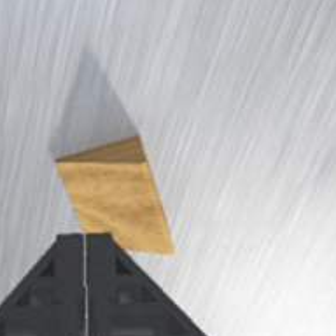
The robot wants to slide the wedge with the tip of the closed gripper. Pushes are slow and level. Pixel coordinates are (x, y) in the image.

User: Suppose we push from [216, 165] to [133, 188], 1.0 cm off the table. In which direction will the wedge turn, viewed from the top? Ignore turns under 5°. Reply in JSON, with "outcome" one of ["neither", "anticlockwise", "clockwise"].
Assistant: {"outcome": "anticlockwise"}
